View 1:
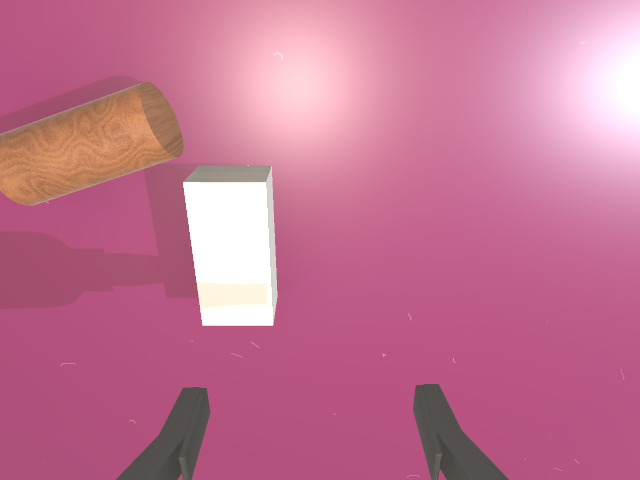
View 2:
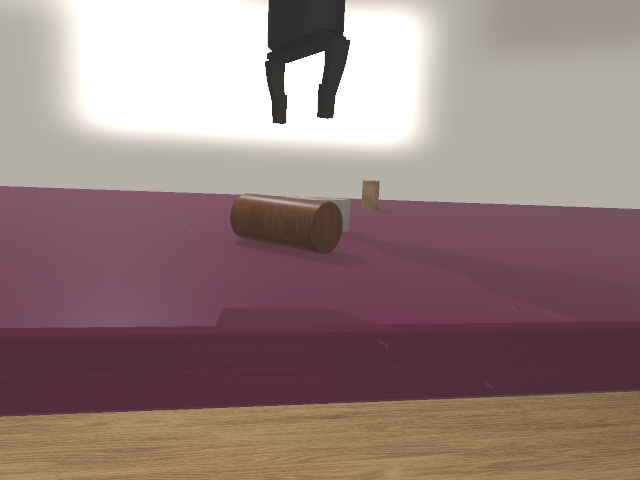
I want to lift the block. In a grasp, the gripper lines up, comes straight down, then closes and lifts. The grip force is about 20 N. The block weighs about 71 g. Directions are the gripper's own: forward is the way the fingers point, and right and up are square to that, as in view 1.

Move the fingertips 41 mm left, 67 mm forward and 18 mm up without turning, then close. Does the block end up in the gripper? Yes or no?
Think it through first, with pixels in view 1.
Open fingertips: [150, 265] and [301, 263]
Their height above the table: 30 mm
Way in: clear.
Between the pads: nothing. They close 3 mm short of it.
Answer: No

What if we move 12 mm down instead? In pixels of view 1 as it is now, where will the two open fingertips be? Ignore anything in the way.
[212, 423] and [411, 420]

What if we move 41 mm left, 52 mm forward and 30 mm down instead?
[155, 366] and [302, 364]

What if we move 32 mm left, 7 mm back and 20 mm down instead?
[121, 458] and [324, 455]

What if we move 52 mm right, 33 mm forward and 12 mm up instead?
[350, 313] and [525, 311]
